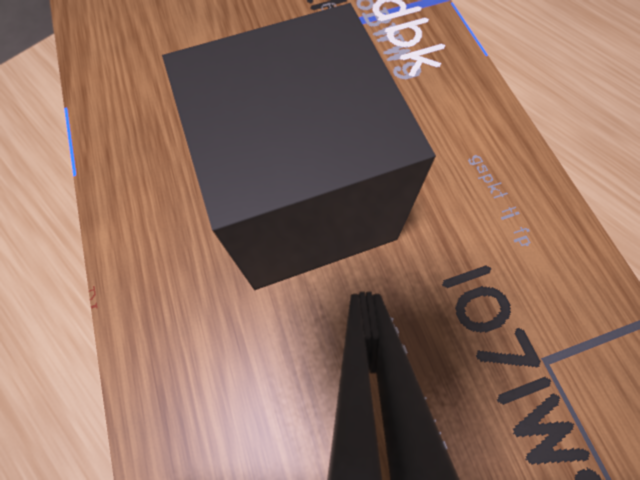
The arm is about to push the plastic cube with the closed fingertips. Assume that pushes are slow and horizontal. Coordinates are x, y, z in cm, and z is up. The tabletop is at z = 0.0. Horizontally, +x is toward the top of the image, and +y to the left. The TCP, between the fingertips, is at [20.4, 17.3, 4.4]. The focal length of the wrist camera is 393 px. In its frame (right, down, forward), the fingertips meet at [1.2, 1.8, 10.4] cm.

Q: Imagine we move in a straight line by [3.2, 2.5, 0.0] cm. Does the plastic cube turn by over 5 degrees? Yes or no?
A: Yes
